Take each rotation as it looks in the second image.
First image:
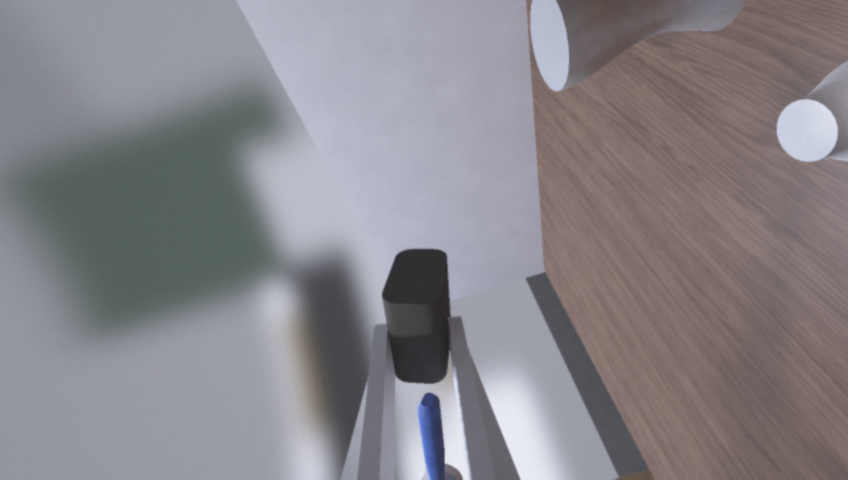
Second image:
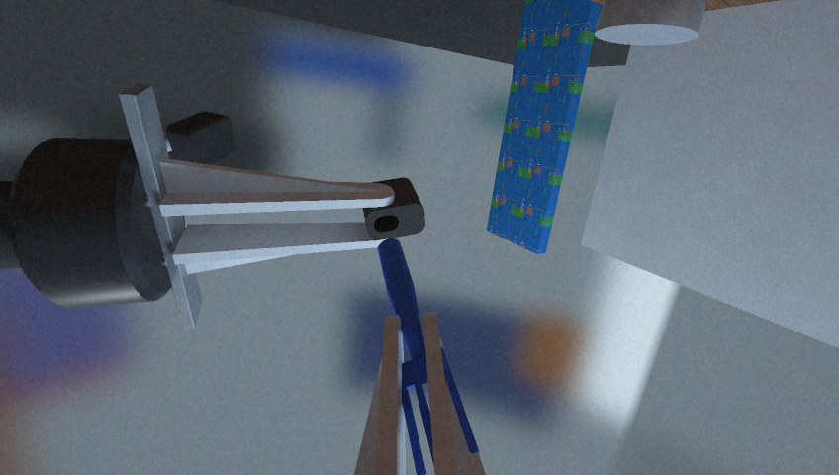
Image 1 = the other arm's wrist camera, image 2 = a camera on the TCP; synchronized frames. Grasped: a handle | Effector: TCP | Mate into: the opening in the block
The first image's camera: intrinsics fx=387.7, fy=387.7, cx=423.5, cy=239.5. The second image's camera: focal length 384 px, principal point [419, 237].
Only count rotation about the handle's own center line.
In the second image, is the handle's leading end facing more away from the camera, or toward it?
Away
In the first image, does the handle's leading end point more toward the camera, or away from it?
Toward
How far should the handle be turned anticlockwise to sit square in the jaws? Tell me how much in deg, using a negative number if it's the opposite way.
-14
